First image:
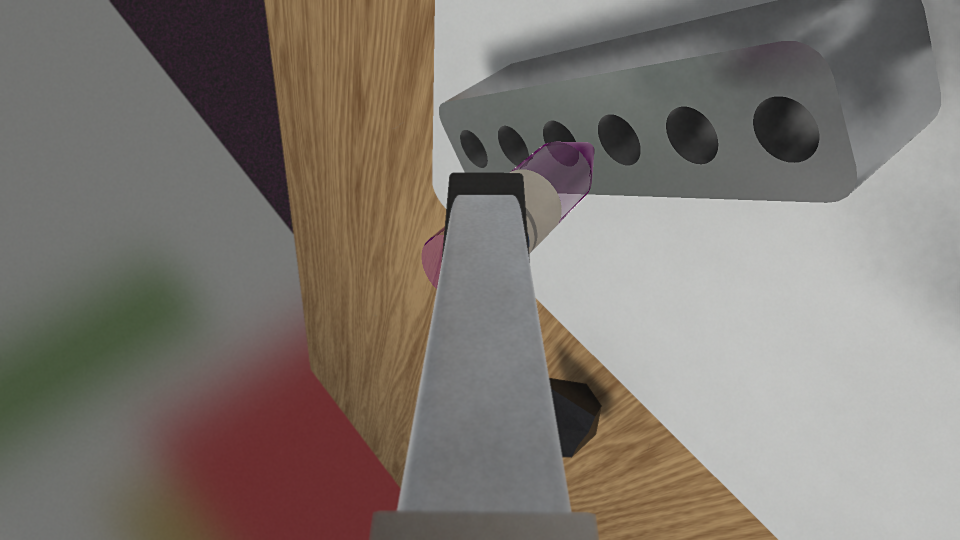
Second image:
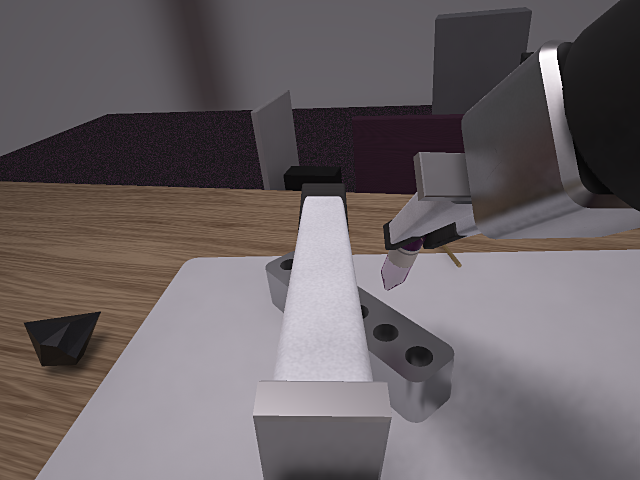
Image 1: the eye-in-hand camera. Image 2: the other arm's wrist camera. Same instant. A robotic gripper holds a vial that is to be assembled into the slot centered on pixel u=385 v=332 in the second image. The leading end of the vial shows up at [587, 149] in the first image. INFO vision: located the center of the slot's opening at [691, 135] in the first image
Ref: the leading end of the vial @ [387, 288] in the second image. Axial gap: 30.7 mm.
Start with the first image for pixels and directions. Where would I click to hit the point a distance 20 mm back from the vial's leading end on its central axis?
[555, 178]
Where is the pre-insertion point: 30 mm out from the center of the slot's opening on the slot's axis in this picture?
[624, 184]
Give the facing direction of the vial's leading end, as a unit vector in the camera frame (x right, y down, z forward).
[0.53, -0.51, 0.68]
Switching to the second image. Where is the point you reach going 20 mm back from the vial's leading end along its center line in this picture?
[394, 271]
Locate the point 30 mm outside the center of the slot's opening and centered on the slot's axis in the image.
[384, 301]
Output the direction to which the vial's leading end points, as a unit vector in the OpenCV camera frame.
[-0.16, 0.68, 0.71]
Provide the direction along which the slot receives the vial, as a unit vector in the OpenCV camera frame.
[0.10, 0.86, 0.51]
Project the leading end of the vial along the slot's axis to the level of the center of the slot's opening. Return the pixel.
[387, 319]
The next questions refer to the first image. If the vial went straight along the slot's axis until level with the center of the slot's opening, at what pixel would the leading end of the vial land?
[656, 102]
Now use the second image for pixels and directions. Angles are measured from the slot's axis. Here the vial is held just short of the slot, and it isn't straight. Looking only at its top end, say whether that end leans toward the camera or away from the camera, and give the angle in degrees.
Toward the camera, 14.2°
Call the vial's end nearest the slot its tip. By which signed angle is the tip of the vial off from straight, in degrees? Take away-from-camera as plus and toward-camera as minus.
+14.2°
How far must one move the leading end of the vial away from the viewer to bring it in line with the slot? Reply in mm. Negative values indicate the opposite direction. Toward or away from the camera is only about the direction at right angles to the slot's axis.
-14.9
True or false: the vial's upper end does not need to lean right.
true
